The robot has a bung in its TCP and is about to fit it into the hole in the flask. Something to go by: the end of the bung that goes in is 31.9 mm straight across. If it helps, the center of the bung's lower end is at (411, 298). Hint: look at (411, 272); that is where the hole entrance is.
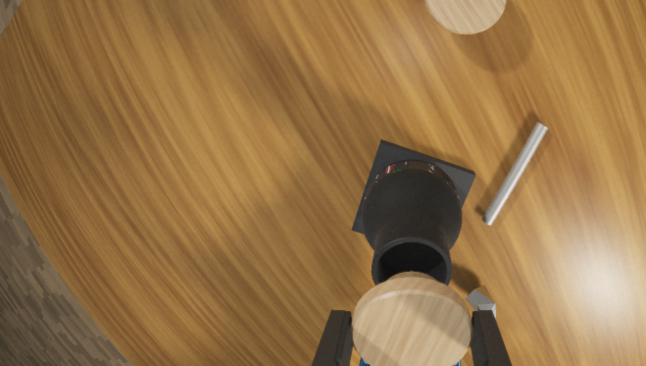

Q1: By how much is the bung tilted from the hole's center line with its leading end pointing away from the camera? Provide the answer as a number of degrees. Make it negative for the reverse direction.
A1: -0.1
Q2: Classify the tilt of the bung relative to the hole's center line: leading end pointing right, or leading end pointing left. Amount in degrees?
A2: 0.1° right
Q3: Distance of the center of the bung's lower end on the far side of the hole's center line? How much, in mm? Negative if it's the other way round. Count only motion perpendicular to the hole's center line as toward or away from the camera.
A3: 0.2
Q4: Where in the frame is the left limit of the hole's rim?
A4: (376, 272)
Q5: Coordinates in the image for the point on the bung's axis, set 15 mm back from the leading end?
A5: (411, 322)
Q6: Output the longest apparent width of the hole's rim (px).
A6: 71
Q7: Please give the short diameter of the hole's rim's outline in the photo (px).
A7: 58
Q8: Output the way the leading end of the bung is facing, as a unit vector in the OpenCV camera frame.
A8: [0.00, -0.35, 0.94]
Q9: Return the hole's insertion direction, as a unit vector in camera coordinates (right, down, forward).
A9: [0.00, -0.34, 0.94]
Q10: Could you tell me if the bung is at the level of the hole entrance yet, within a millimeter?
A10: no
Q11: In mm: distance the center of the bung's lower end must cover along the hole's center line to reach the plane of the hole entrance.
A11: 19.0 mm
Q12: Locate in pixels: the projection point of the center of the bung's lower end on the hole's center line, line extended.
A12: (411, 298)
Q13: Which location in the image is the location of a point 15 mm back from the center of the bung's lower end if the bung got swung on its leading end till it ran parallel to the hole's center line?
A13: (411, 322)
